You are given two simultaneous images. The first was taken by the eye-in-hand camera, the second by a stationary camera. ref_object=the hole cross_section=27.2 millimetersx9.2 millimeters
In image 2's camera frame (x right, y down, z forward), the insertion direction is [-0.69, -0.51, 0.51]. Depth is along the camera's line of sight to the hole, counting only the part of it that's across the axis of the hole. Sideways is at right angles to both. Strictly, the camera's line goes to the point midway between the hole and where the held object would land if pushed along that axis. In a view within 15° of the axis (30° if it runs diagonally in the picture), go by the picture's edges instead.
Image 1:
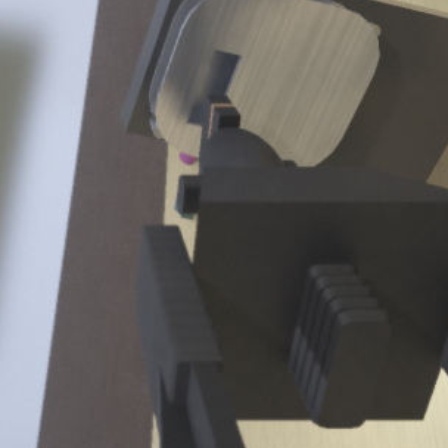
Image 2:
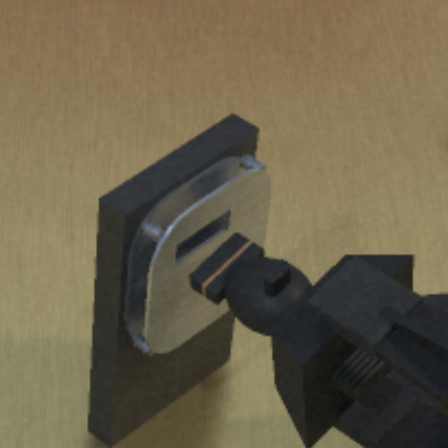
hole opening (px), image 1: (214, 90)
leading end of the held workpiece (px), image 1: (211, 128)
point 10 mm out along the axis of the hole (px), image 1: (225, 106)
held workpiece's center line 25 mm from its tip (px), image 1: (242, 183)
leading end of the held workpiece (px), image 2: (212, 258)
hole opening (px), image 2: (203, 237)
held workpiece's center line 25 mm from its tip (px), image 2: (270, 296)
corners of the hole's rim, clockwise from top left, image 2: (176, 245), (231, 208), (228, 229), (174, 266)
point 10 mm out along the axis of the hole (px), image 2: (225, 251)
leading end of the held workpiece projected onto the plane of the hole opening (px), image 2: (188, 243)
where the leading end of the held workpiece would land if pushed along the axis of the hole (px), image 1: (200, 109)

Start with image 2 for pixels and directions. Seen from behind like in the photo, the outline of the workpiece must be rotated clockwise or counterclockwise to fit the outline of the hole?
clockwise

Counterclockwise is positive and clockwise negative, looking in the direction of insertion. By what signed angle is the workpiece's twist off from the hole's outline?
+14°

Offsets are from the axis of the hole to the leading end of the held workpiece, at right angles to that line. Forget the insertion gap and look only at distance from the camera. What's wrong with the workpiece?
Too close to the camera.

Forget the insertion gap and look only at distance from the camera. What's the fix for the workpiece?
Move it away from the camera.

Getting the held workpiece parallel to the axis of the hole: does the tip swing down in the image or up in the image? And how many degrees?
0°

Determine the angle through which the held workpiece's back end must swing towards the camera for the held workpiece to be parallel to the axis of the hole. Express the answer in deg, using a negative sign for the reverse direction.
0

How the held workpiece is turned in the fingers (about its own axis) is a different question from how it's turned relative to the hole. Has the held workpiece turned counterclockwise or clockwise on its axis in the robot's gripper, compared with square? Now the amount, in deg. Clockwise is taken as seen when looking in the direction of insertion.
0°
